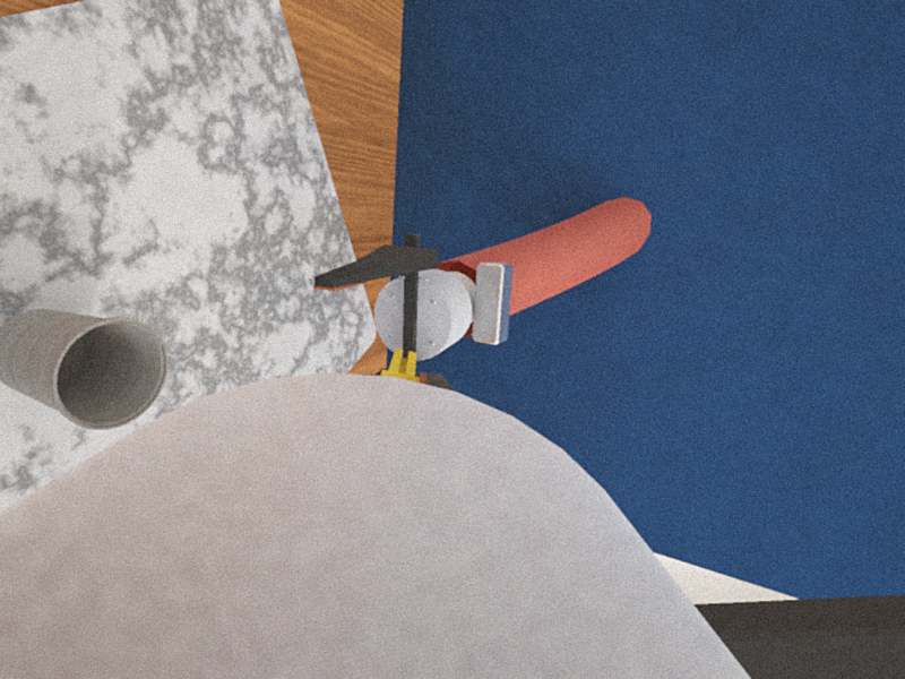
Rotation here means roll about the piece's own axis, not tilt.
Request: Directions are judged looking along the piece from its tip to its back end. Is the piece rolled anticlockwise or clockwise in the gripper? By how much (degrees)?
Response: 13.5 degrees anticlockwise
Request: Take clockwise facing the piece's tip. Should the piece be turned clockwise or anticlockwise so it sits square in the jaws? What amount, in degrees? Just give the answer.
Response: 13.5 degrees clockwise
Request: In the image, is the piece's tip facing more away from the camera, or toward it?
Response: away
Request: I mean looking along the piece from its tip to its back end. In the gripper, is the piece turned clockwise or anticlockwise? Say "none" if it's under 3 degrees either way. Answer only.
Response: anticlockwise
